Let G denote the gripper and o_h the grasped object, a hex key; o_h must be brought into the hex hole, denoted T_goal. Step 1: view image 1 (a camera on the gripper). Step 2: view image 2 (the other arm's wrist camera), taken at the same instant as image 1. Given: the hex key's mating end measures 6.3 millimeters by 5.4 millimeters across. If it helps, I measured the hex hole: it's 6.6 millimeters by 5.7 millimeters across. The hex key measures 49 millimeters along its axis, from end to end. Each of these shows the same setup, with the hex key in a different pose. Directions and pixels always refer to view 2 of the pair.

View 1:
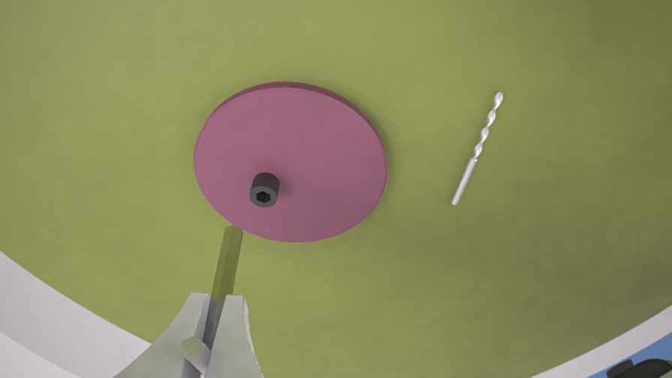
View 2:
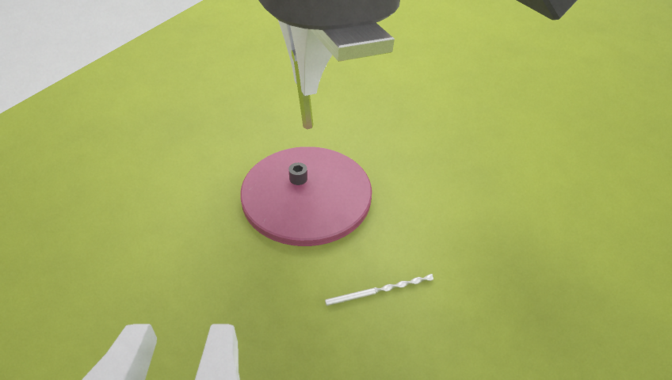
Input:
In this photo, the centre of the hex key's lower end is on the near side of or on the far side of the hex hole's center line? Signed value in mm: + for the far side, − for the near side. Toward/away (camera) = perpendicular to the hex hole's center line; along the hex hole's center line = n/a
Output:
7.2
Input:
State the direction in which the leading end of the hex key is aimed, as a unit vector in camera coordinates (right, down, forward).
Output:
[0.06, 0.67, 0.74]

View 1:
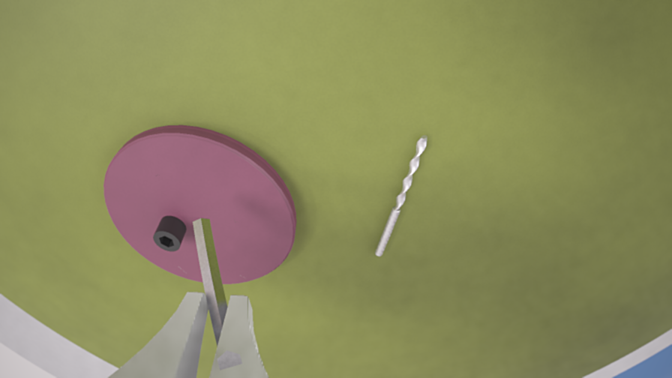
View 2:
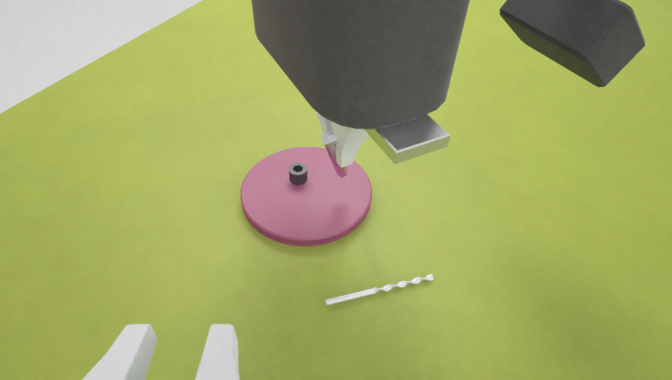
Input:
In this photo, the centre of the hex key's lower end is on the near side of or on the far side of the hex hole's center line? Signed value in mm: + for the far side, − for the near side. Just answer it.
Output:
-12.0
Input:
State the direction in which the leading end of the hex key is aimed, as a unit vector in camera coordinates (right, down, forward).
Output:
[0.16, 0.31, 0.94]
